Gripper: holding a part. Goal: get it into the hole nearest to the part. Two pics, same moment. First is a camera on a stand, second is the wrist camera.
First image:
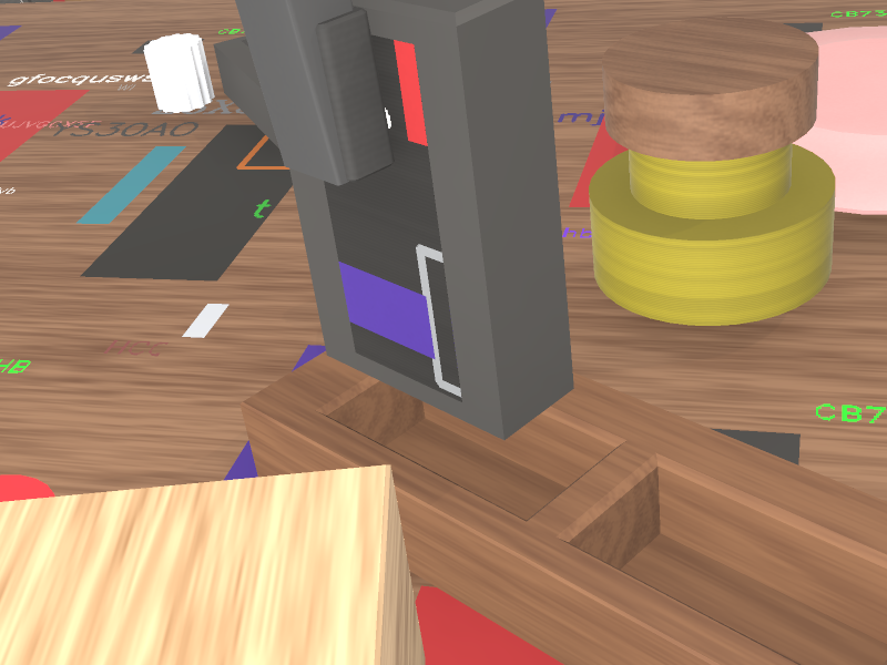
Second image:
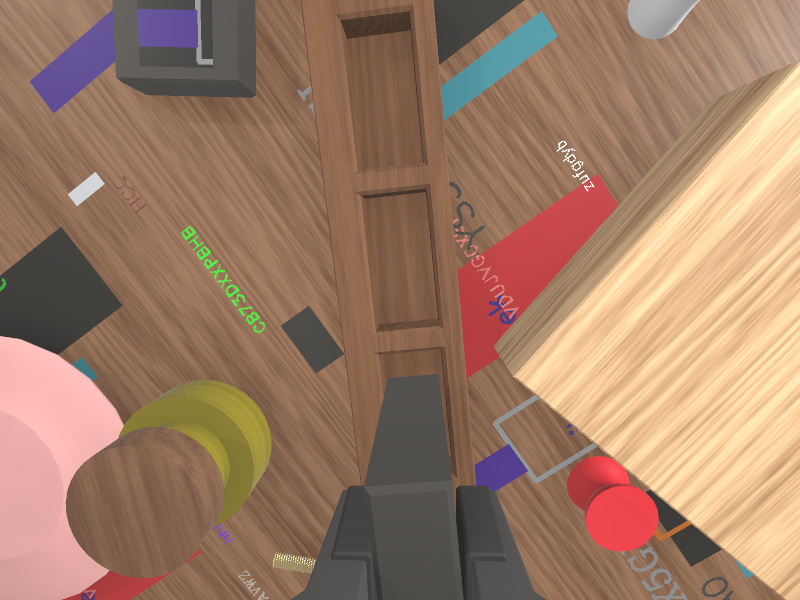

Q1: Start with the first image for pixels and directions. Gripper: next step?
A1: It's lined up and straight, so guide it straight in.
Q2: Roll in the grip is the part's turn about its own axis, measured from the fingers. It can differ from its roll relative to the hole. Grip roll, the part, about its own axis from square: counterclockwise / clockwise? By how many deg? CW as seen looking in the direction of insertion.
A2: counterclockwise, 5°
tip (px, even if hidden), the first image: (446,377)
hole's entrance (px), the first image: (464,424)
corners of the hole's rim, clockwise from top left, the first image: (325,409), (414,351), (616,441), (525,514)
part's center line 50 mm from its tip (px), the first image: (407,102)
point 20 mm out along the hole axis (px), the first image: (451,327)
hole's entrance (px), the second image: (416,417)
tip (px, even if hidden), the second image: (419,434)
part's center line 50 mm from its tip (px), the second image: (418,526)
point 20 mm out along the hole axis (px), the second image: (416,441)
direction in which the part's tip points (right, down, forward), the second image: [0.05, -0.14, 0.99]
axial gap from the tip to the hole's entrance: 9.6 mm
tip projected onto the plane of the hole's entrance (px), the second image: (419,422)
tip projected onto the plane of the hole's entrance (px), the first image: (452,422)
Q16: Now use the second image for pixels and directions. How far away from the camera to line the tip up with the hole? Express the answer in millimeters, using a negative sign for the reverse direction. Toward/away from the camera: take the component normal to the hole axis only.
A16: -2.1
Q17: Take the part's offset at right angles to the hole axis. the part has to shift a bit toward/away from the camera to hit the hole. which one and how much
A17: toward, 2.1 mm
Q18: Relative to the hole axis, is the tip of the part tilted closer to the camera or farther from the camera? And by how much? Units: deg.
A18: 0°
